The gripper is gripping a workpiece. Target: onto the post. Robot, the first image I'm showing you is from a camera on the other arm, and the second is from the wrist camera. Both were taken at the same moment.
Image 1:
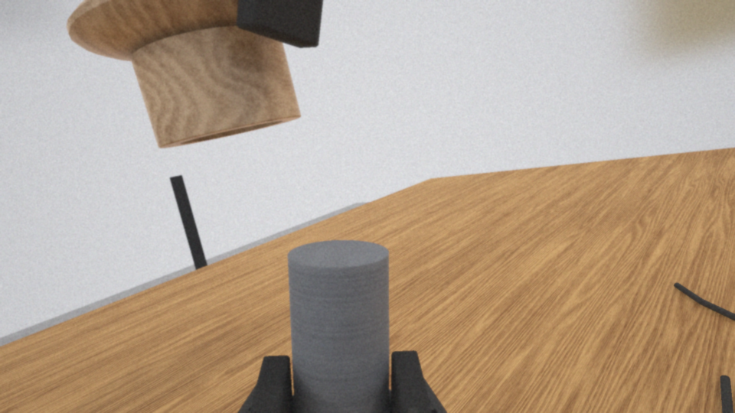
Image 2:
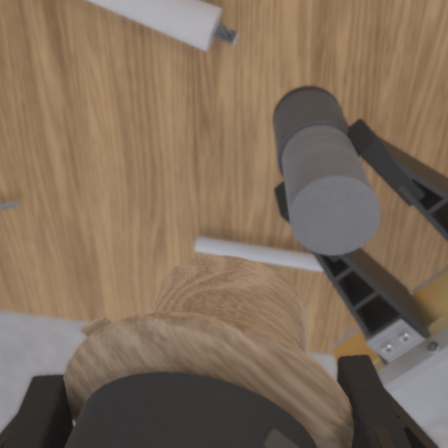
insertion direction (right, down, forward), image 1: [0.01, 0.99, 0.17]
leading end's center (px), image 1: (233, 132)
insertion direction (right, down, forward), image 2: [0.01, -0.43, 0.90]
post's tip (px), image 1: (338, 252)
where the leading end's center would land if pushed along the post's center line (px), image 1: (239, 242)
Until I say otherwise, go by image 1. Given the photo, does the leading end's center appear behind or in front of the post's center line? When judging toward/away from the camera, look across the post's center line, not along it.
behind
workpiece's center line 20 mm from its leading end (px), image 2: (214, 384)
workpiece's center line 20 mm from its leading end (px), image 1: (210, 54)
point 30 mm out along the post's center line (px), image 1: (335, 129)
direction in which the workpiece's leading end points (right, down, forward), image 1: [0.22, 0.96, 0.18]
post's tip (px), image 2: (334, 217)
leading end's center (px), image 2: (231, 313)
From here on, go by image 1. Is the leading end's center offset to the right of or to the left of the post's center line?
left
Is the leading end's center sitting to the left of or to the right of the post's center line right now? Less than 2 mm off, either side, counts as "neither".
left
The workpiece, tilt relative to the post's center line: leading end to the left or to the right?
right
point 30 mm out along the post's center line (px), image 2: (352, 280)
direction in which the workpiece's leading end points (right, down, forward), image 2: [0.16, -0.55, 0.82]
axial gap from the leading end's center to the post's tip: 29.6 mm
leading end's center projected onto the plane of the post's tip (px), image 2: (234, 246)
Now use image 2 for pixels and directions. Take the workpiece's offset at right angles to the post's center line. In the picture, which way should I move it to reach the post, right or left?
right
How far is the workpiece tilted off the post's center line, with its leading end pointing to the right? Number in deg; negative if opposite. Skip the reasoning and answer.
10
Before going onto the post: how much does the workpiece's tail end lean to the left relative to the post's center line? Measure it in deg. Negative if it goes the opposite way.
10
